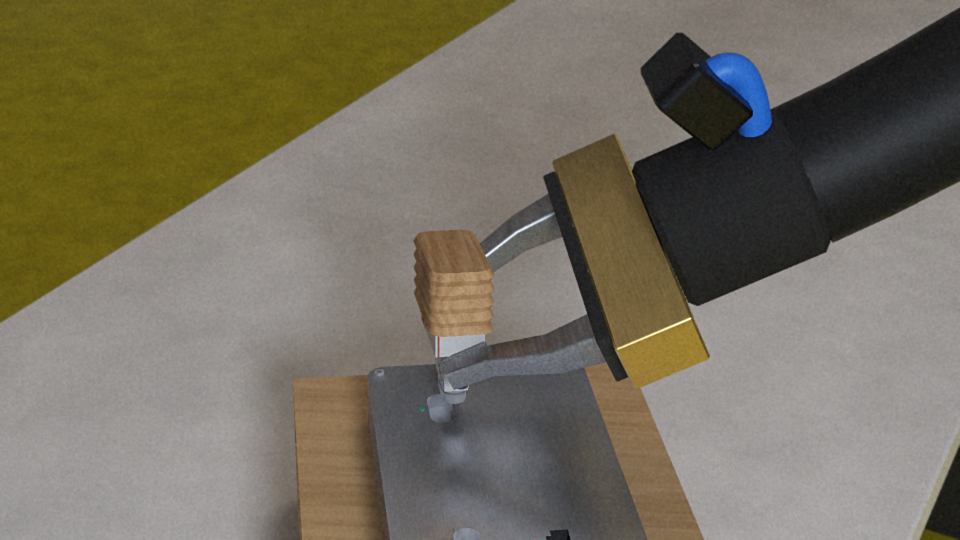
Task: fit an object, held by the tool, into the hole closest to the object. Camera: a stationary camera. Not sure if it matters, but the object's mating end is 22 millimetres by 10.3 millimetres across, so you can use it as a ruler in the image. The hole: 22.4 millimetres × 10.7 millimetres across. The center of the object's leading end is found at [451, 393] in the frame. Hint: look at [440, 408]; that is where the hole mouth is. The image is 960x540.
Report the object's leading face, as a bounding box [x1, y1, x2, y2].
[438, 383, 464, 403]
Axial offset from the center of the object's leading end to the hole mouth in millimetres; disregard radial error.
8 mm
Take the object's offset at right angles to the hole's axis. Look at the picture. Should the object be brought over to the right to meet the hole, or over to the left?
left
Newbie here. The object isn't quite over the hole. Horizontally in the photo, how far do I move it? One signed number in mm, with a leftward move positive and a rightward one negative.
+5 mm
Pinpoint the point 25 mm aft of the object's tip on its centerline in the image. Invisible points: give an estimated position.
[452, 341]
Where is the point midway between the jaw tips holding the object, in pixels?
[439, 331]
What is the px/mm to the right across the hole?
2.3
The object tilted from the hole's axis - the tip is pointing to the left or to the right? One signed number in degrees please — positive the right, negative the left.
1
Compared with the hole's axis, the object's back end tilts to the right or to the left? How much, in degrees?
left, 1 deg
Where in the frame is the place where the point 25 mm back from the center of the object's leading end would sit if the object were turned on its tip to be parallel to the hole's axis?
[452, 345]
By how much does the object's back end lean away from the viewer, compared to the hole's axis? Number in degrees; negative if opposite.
8
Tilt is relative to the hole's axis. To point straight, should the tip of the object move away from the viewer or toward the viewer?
away
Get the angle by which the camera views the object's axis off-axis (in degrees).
64 deg
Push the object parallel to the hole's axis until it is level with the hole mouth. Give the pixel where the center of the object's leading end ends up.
[451, 408]
